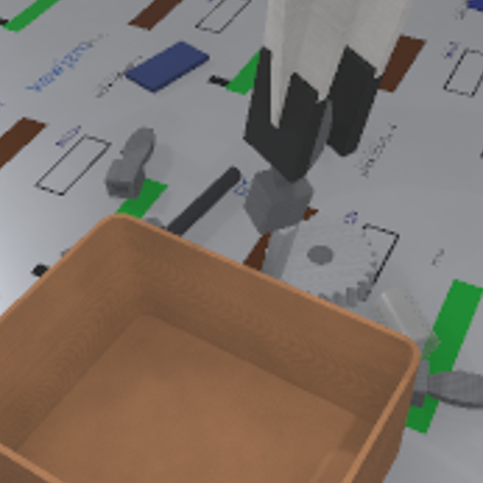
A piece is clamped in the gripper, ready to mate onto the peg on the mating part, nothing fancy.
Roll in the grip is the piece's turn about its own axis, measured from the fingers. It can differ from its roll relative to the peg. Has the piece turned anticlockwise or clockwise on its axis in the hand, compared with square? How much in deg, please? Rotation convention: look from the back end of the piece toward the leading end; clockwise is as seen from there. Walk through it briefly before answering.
Across its leading end, its midline runs from [262, 200] to [280, 229]
Square in the fingers, that would run from [259, 201] to [283, 228]
So it's rolled about 12° clockwise
Answer: clockwise, 12 degrees
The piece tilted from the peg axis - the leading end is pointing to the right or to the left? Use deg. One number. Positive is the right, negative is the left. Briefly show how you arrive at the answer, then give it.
Leading end at [271, 215]
10 mm back along its center line: [278, 198]
If it were straight, that would be at [275, 199]
The difference has a component of 2.1 px to the right
At about 2.71 px/mm, that's 2.1 / 2.71 = 0.8 mm
Its back end leans asin(0.8 / 10) = 5° that way, so its leading end points to the left
Answer: -5
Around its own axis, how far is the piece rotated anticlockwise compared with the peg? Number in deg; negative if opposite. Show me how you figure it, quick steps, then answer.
Across its leading end, its midline runs from [262, 200] to [280, 229]
Matched to the peg, that would run from [258, 202] to [285, 227]
So it's rolled about 18° clockwise
Answer: -18
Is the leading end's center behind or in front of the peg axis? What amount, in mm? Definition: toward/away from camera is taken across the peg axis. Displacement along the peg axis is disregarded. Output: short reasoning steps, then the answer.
Leading end at [271, 215], peg at [287, 224]
Gap along the axis ≈ 20.7 mm
Pushed straight on, it lands at [263, 244]
Its miss has a component of 26.2 px toward the viewer
Scale that way ≈ 2.01 px/mm
Offset = 26.2 / 2.01 = 13.0 mm
Answer: in front, 13.0 mm
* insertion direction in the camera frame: [-0.18, 0.45, 0.87]
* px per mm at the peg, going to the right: 2.4
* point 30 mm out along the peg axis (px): [301, 179]
